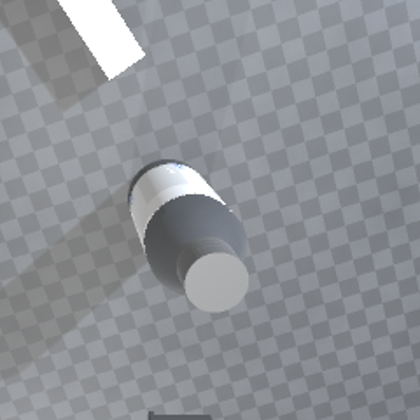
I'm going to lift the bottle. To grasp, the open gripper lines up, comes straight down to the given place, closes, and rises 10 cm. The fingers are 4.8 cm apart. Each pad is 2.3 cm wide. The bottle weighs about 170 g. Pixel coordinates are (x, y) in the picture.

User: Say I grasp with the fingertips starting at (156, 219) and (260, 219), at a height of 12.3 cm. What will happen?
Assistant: It slips out as the fingers close.
